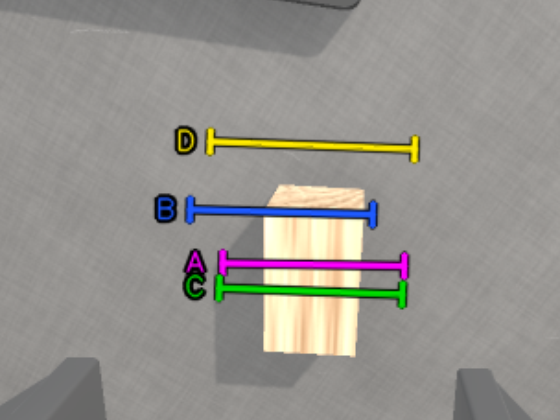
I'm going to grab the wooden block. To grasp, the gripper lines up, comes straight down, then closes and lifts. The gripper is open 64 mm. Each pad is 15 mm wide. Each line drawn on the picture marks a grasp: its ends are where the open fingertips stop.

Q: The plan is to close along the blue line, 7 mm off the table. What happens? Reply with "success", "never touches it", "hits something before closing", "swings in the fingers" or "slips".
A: success
